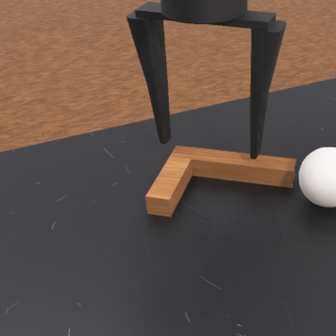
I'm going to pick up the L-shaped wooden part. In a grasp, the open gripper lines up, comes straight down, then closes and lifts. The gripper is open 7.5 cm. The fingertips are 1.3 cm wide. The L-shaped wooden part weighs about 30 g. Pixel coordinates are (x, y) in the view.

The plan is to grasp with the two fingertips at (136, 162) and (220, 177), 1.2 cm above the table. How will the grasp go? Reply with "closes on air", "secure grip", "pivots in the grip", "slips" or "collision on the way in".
secure grip
